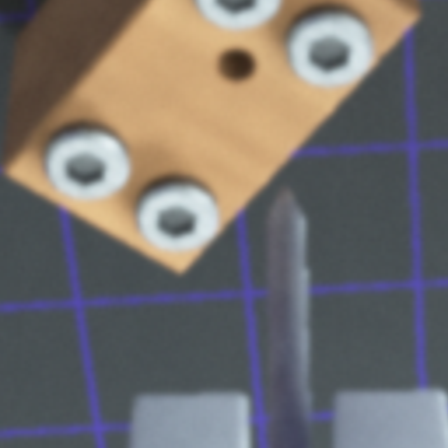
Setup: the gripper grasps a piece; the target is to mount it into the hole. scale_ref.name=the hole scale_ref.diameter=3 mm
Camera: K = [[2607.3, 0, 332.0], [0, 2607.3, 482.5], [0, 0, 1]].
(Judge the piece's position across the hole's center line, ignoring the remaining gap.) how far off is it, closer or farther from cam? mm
farther, 2 mm

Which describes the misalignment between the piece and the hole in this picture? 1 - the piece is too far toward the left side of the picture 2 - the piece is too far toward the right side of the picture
2

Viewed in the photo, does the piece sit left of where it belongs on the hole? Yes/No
No

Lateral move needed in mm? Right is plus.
-3 mm
